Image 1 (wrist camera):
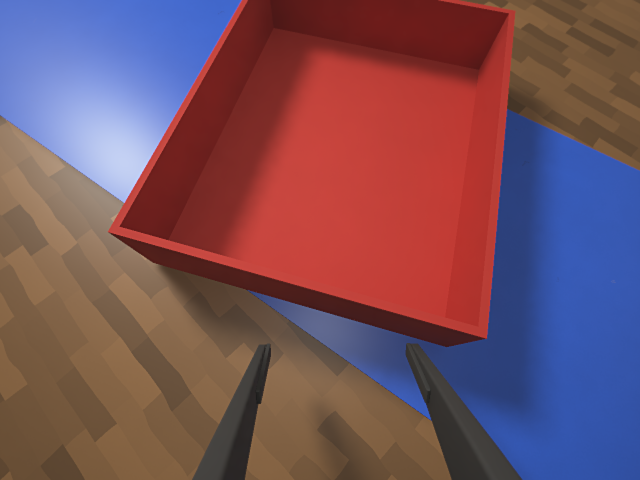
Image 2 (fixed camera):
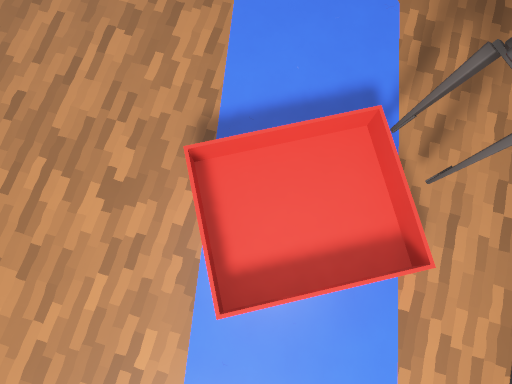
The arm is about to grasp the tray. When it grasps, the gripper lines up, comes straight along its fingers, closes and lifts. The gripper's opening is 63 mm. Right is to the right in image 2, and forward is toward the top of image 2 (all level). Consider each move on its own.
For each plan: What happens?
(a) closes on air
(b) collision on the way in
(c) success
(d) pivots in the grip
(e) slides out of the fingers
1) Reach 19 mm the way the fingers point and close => b
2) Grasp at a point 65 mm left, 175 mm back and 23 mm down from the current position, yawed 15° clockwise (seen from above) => b
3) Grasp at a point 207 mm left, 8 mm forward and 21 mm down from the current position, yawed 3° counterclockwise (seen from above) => c
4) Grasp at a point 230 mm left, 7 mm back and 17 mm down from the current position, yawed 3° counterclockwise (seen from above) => c
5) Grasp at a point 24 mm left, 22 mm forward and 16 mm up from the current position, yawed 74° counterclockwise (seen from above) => d
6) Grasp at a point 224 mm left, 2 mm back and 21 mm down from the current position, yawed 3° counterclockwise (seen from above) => c
